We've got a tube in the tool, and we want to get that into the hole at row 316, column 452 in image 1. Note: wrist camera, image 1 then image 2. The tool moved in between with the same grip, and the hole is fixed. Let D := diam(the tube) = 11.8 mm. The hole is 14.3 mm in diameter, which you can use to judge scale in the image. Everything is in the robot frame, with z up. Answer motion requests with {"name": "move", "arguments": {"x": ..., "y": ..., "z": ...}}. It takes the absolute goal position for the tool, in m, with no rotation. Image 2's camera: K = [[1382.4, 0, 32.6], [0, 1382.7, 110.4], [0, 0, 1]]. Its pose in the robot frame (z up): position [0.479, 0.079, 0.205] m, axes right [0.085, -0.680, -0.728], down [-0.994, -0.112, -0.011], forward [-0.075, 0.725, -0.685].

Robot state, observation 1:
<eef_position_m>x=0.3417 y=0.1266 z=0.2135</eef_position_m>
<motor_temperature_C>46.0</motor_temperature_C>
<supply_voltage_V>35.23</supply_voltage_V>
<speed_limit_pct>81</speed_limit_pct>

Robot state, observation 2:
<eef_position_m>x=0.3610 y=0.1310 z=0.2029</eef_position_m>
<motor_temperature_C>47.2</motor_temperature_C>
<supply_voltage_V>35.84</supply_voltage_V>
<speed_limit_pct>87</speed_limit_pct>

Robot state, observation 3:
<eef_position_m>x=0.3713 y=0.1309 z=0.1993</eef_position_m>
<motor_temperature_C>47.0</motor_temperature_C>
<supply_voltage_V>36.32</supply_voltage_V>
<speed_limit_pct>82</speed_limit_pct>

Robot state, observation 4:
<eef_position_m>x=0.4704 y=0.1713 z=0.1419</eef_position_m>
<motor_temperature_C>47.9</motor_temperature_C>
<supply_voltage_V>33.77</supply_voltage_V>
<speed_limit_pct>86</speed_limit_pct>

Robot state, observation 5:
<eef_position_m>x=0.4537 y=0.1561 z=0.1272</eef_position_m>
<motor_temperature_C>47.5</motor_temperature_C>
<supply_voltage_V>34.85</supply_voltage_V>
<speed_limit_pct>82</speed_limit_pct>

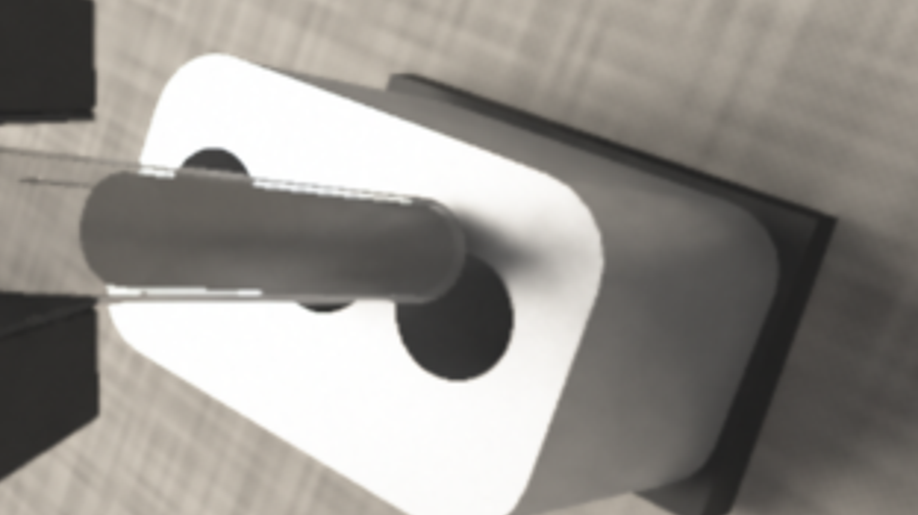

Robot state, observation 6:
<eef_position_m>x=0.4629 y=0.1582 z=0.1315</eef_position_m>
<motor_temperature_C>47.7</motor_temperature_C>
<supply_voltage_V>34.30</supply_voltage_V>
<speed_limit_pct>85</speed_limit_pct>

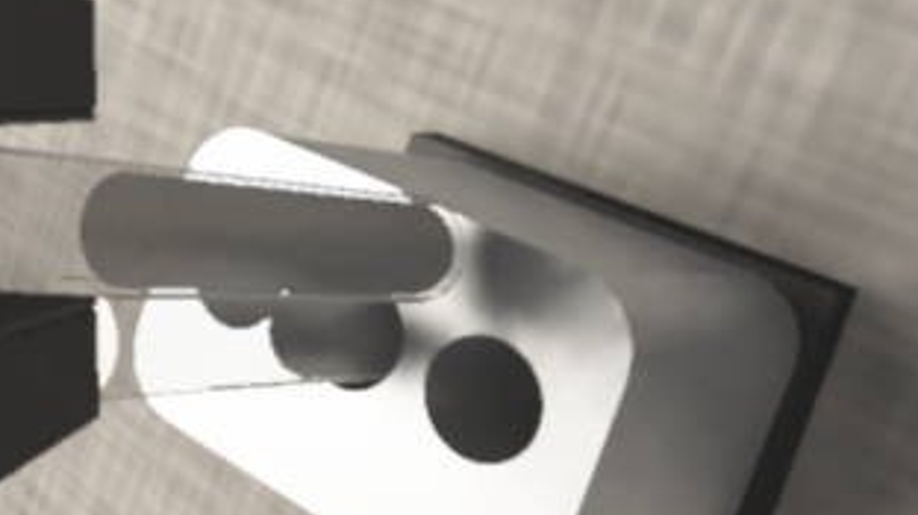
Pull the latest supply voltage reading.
34.30 V
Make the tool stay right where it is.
{"name": "move", "arguments": {"x": 0.4629, "y": 0.1582, "z": 0.1315}}
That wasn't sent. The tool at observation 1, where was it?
x=0.3417 y=0.1266 z=0.2135
